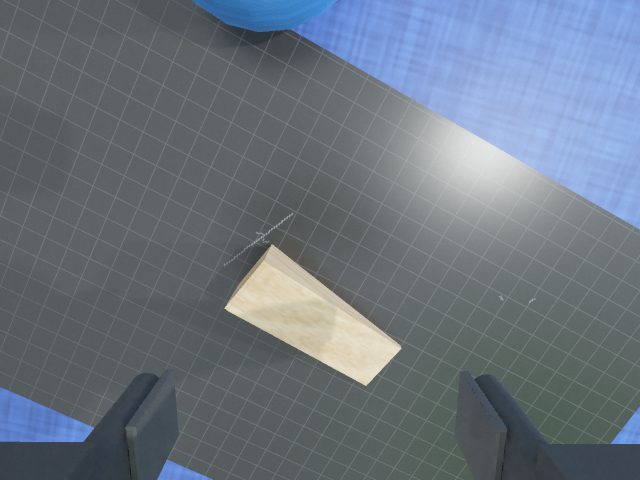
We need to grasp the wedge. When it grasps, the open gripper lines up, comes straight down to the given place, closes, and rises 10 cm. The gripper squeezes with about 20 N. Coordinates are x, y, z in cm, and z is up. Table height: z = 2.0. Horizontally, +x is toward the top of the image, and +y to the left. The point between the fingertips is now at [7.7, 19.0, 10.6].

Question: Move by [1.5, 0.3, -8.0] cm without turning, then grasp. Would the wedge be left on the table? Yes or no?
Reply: Yes
